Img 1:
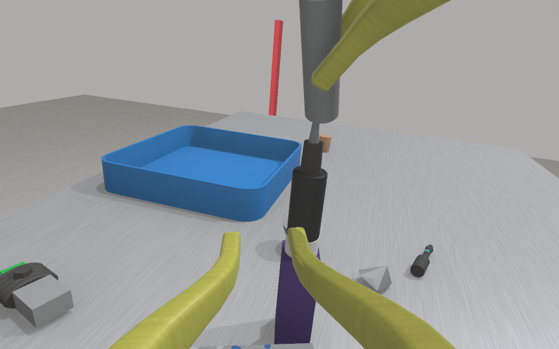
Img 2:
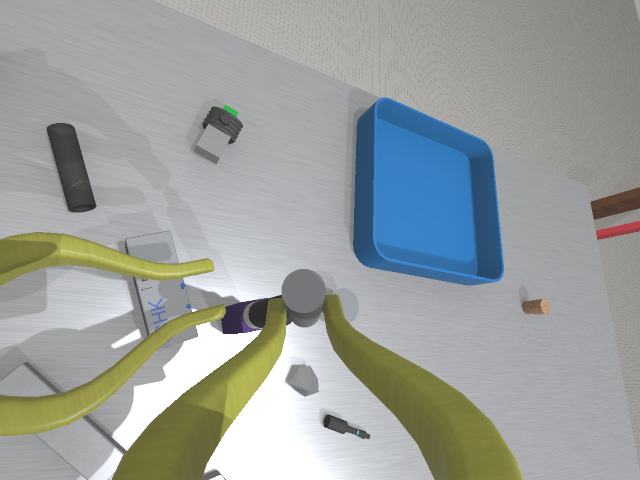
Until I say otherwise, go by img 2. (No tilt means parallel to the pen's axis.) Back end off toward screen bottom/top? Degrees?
Toward screen top, 8°
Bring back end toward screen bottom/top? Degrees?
Toward screen bottom, 8°
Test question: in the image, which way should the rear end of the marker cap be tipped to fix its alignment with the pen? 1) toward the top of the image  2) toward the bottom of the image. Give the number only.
2
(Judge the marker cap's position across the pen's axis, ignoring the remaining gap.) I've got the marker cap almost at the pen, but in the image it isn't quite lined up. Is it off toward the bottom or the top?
bottom
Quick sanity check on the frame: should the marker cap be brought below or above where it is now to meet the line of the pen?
Above
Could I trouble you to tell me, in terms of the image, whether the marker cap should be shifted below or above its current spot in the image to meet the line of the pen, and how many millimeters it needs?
Above, 2 mm
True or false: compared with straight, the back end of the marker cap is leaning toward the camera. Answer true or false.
true
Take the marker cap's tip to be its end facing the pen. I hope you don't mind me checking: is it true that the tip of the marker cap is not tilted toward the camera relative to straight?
Yes
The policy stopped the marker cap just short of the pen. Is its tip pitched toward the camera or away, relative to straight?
Its tip is pitched away from the camera.
